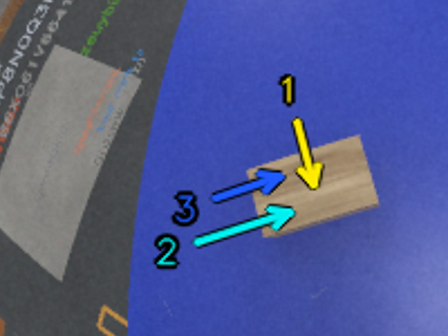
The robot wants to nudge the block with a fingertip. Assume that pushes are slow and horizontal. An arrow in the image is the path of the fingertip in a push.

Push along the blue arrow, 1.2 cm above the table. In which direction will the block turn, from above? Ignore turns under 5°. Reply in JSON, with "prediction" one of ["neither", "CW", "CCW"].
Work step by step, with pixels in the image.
The push goes from [215, 198] to [279, 176].
In the image, it goes mostly right.
The center of mass is at [314, 188].
The push's line passes above the center of mass.
Pushing right, above the center of mass, turns it clockwise.
Answer: {"prediction": "CW"}
